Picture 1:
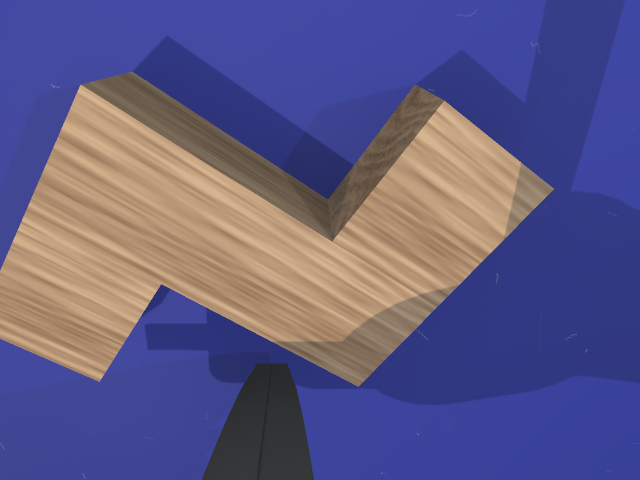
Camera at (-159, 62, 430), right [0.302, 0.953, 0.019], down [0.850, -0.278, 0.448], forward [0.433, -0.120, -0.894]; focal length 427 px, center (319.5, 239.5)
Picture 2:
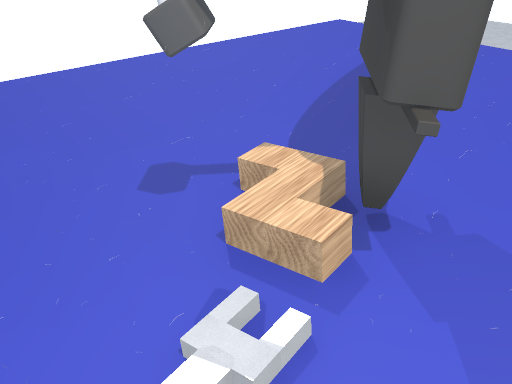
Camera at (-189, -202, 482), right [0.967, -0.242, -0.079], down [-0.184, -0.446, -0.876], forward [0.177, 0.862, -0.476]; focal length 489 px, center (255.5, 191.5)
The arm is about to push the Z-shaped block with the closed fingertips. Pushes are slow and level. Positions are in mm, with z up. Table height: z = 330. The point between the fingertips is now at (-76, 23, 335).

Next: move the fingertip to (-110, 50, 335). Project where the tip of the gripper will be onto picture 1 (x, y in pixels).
(326, 249)

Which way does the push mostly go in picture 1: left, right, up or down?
up

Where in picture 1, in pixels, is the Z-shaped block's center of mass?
(251, 238)

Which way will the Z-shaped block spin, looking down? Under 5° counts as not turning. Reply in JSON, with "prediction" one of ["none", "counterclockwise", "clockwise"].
{"prediction": "counterclockwise"}
